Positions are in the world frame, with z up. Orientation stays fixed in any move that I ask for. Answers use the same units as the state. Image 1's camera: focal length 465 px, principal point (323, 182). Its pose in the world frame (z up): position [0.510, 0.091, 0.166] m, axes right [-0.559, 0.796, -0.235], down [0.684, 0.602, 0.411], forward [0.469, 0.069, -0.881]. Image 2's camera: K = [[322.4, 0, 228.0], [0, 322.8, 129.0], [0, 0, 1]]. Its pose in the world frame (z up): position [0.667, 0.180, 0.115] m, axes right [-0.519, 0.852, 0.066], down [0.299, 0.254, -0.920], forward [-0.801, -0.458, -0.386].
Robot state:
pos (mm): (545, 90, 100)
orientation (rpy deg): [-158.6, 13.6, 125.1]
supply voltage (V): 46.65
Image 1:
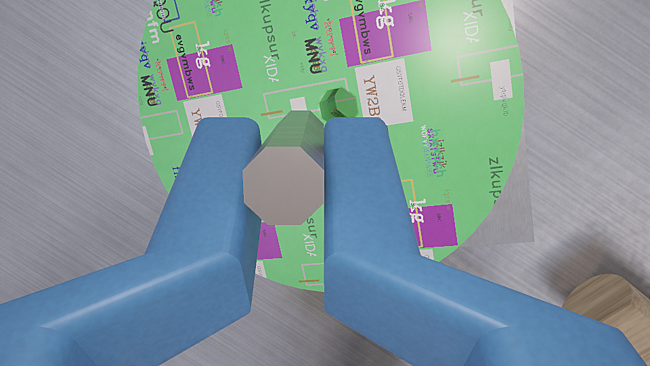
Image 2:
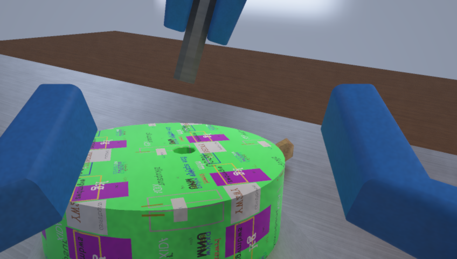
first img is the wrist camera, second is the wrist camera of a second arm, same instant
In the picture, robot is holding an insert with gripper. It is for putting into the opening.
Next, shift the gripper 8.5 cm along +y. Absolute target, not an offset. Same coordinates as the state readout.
(545, 175, 100)
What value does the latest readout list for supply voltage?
46.65 V
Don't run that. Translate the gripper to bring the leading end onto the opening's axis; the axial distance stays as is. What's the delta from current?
(-1, -1, 0)
